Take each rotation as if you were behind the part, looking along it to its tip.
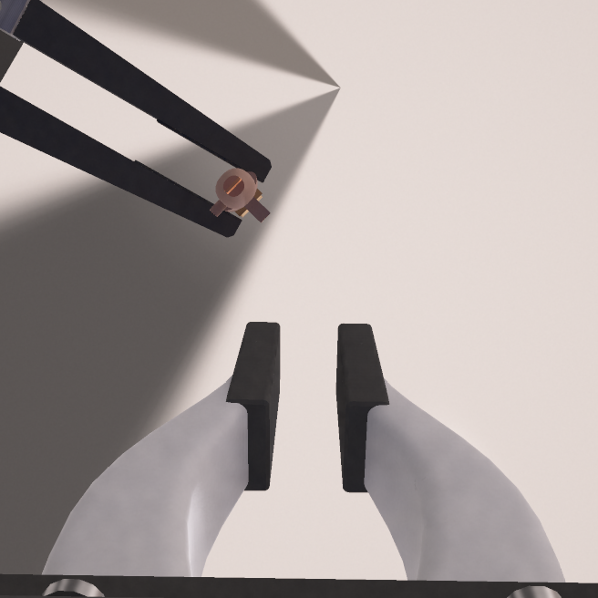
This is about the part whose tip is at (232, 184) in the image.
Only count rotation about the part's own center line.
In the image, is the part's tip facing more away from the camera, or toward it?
Toward

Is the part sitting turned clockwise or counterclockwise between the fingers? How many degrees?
Counterclockwise, 15.0°
